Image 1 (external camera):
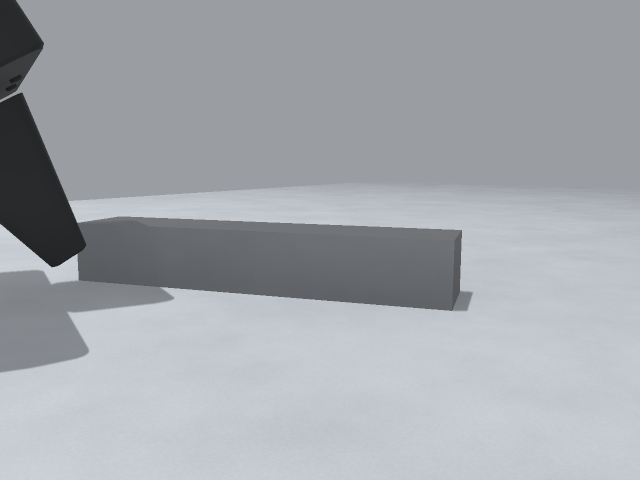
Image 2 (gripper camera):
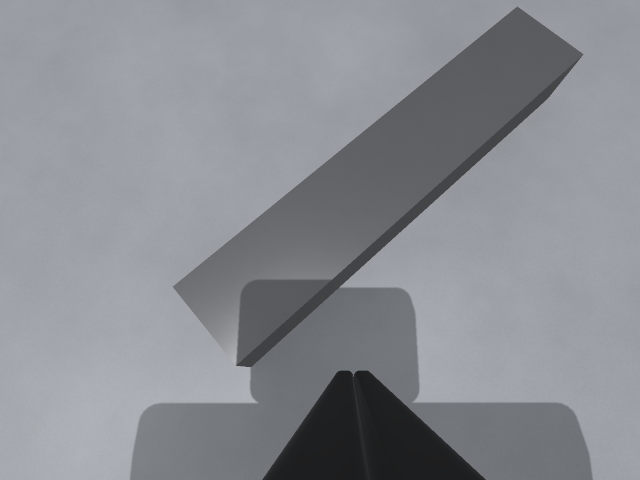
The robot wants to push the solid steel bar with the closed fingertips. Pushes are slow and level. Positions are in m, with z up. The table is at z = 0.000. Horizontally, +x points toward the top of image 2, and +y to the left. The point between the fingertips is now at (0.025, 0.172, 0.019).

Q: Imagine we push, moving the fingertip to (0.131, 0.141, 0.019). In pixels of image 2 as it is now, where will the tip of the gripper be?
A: (419, 127)

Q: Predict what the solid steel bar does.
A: It slides along with almost no turn.

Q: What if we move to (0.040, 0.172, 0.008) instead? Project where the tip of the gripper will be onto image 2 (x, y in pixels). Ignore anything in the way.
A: (350, 349)

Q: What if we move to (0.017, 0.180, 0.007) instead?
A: (328, 415)
